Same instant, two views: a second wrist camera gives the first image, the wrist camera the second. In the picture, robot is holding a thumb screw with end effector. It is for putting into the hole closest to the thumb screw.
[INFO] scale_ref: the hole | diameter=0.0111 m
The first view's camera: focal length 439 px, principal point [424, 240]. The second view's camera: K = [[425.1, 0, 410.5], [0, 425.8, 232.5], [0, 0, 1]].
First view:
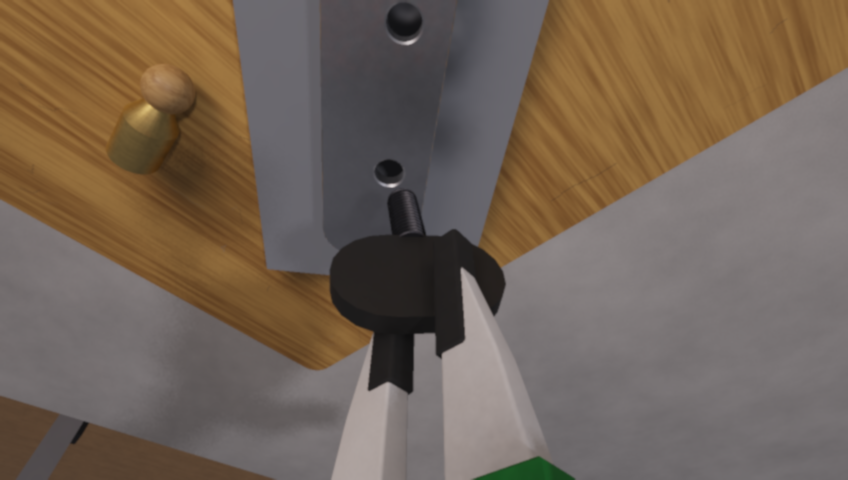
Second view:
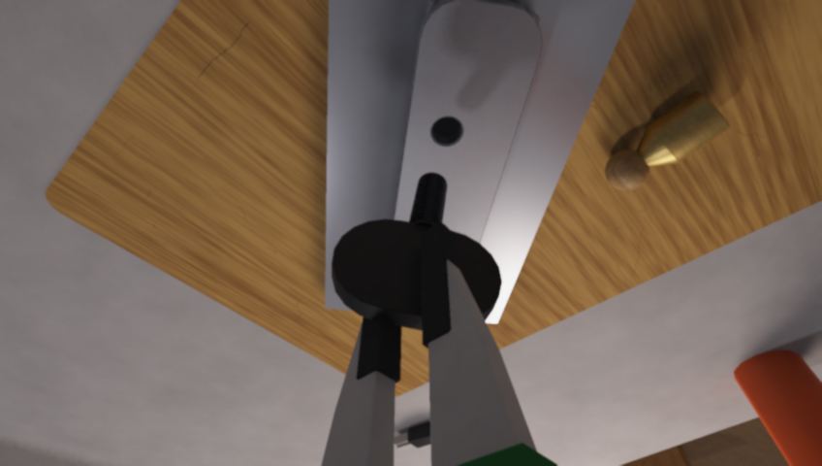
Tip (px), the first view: [402, 200]
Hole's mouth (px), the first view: [389, 173]
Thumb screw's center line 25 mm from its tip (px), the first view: [411, 247]
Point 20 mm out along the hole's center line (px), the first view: [385, 203]
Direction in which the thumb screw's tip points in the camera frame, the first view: [-0.15, -0.59, 0.79]
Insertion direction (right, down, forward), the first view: [0.00, -0.64, 0.77]
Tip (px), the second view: [432, 183]
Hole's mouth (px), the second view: [447, 131]
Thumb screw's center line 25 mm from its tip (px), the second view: [423, 235]
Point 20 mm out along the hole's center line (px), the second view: [450, 159]
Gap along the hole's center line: 26.1 mm
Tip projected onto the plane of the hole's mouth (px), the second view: [430, 145]
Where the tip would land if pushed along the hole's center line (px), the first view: [404, 160]
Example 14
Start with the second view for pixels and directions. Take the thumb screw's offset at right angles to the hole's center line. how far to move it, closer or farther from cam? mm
closer, 4.8 mm
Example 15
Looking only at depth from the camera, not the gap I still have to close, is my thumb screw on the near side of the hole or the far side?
It's on the far side.
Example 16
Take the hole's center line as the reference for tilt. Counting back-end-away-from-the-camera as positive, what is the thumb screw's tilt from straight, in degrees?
2 degrees
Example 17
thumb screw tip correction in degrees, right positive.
-9
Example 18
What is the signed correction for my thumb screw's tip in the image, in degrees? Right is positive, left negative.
-9°
